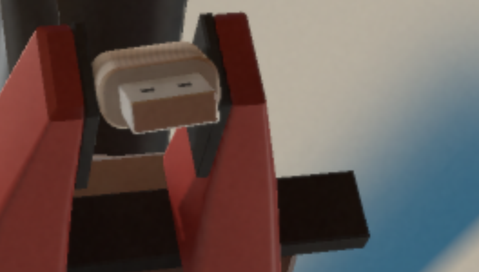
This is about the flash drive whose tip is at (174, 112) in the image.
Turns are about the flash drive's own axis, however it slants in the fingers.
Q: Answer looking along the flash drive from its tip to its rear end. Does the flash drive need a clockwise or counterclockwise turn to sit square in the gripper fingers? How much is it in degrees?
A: Clockwise, 4°

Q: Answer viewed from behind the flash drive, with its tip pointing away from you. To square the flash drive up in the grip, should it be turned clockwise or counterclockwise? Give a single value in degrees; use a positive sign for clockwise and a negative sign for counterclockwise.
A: -4

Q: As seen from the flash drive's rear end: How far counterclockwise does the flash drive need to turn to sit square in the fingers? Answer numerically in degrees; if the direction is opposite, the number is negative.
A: 4
